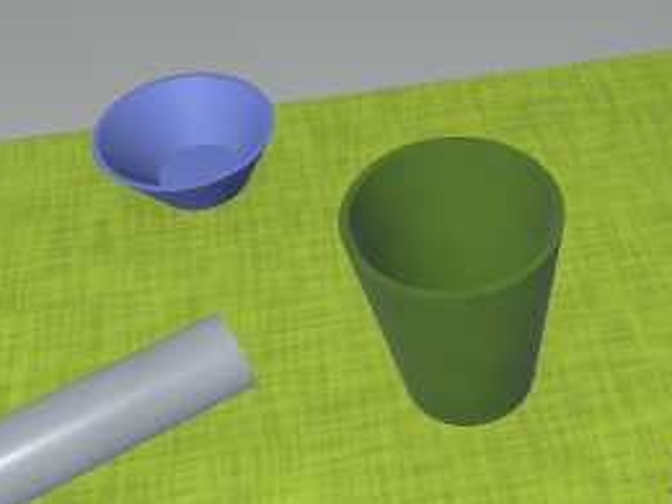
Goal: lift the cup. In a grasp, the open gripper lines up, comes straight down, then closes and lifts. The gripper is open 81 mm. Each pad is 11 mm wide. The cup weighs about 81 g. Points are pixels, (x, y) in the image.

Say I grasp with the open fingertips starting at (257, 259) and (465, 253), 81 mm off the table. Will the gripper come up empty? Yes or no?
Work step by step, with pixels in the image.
Way in: clear.
The fingers overlap it by 23 mm from their tips.
Width at the pads: 6 mm
Once gripped, the pads press on it about 5° from head-on.
Weight: about 81 g
Center of mass: (462, 304), 39 mm horizontally from the middle of where it's gripped
The pads can hold that.
Answer: No
